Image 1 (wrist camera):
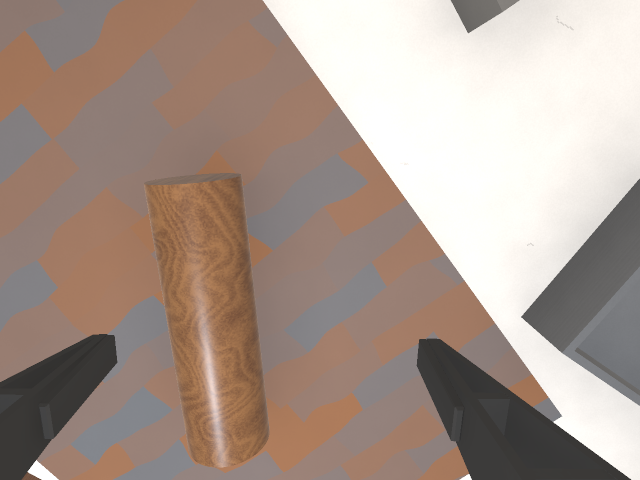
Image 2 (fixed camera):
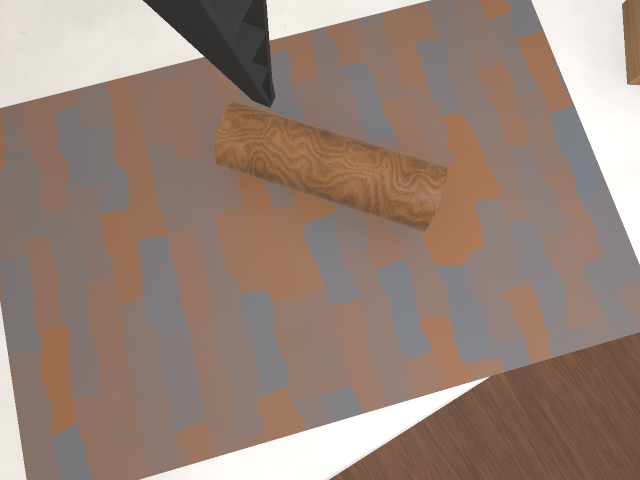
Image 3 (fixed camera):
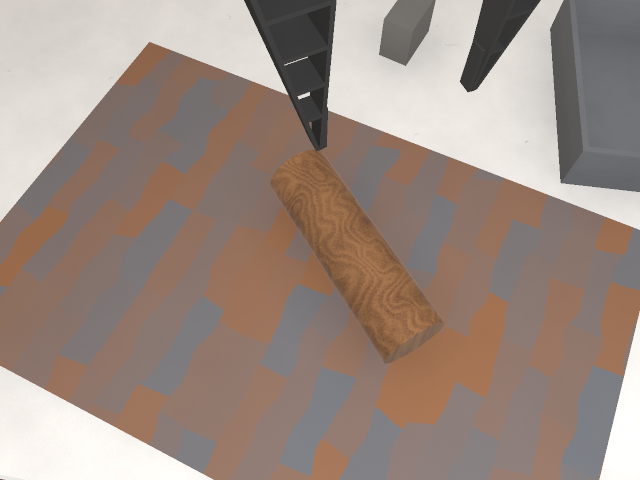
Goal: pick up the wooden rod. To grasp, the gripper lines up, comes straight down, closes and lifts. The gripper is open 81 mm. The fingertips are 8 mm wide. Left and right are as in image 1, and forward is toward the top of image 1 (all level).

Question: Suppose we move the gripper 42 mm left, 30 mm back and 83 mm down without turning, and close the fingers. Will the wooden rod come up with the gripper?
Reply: Yes.

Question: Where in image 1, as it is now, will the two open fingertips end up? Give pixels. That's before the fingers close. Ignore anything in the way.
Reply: (112, 319) and (283, 322)

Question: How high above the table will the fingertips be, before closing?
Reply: 16 mm
